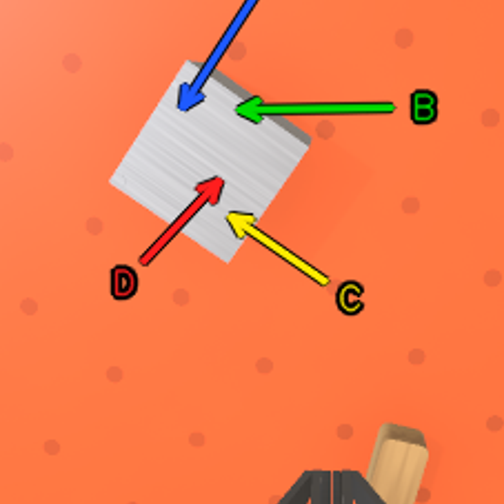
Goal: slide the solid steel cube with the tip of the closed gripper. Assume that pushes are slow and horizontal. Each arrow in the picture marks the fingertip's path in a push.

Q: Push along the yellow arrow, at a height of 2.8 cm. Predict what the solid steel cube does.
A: It slides, and turns clockwise by about 20° (seen from above).
